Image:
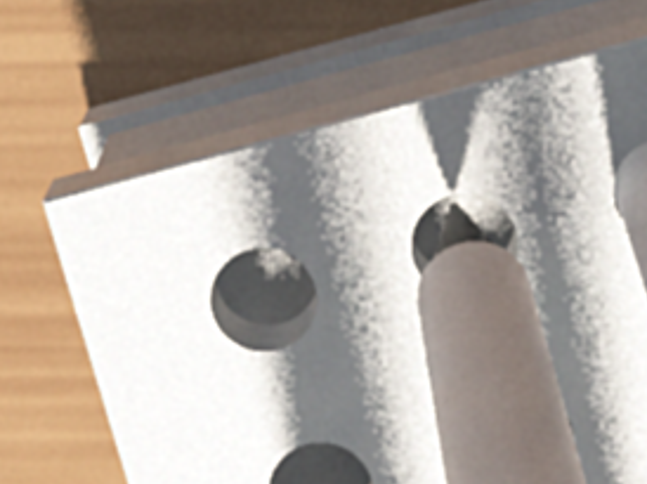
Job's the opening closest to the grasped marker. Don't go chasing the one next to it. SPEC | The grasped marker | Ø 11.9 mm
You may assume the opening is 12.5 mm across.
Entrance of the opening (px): (464, 245)
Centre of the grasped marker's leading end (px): (454, 206)
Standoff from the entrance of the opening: 1.8 mm
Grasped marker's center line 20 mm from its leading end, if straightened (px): (461, 281)
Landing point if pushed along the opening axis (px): (453, 200)

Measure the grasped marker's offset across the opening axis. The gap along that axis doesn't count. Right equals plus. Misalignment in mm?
-0.7 mm

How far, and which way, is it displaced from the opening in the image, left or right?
0.7 mm left

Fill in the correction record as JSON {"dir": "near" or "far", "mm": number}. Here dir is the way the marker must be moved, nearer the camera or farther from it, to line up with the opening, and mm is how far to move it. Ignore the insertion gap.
{"dir": "far", "mm": 5.4}

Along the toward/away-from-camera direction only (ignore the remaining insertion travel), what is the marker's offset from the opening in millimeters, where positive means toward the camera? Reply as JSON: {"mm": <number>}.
{"mm": 5.4}

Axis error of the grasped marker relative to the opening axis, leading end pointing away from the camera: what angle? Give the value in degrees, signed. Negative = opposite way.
-6

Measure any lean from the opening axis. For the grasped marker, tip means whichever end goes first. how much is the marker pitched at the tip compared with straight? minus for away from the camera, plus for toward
+6°

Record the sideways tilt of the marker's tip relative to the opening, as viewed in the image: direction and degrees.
Left, 3°
